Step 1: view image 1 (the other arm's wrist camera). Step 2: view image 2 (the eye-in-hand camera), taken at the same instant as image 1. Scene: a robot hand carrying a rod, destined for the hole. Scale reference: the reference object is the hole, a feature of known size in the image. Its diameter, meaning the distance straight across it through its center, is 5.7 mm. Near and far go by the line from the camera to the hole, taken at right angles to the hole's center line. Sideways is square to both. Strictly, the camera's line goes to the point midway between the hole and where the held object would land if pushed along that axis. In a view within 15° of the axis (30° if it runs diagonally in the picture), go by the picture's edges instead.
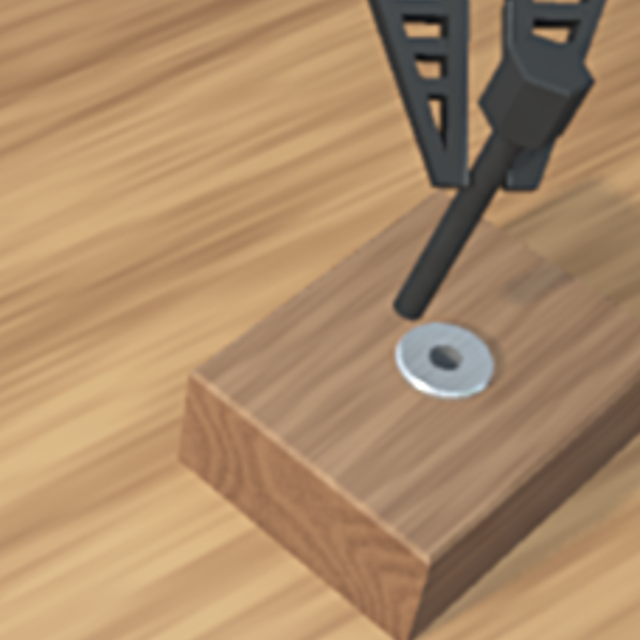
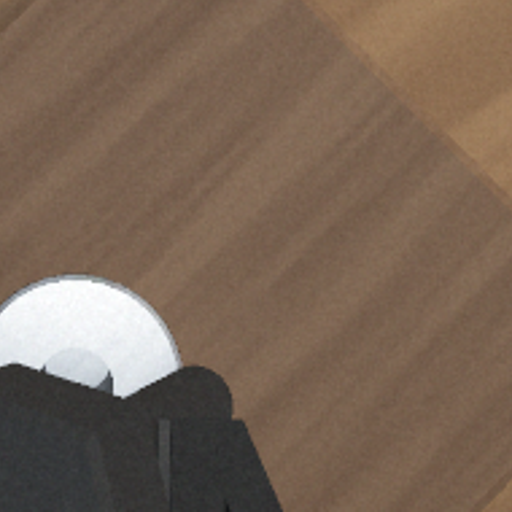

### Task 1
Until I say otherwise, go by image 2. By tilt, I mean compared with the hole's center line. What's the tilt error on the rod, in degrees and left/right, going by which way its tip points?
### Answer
12° right
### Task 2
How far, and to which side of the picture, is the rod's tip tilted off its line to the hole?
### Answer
12° to the right
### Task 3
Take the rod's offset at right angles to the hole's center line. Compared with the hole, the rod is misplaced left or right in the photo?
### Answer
Right
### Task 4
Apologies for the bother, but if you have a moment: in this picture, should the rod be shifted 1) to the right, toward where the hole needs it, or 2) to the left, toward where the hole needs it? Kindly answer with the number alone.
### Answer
2
